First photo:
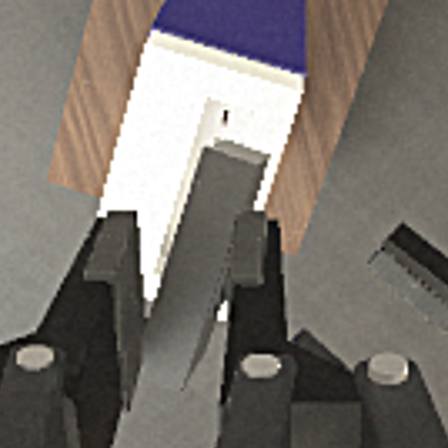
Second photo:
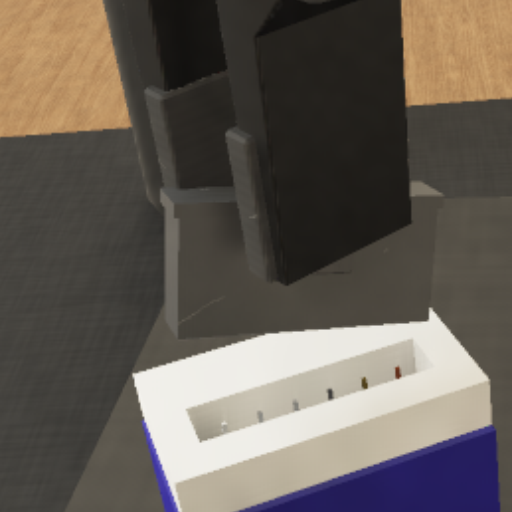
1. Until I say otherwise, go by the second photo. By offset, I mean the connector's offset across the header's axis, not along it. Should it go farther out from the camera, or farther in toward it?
Farther out from the camera, 4.7 mm.
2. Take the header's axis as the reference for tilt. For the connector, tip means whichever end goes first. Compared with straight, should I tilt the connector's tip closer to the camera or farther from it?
Farther from the camera.
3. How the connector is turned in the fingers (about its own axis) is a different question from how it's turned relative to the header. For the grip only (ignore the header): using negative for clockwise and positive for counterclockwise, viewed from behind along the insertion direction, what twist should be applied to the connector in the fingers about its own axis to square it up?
18°
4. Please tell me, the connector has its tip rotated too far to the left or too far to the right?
Too far to the left.
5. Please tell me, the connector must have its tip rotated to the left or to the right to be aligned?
To the right.
